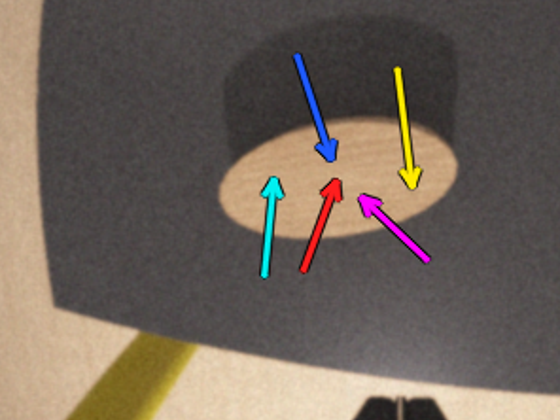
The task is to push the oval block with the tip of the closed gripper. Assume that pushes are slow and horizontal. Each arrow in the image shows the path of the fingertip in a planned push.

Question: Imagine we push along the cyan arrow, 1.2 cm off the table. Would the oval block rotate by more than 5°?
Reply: Yes.
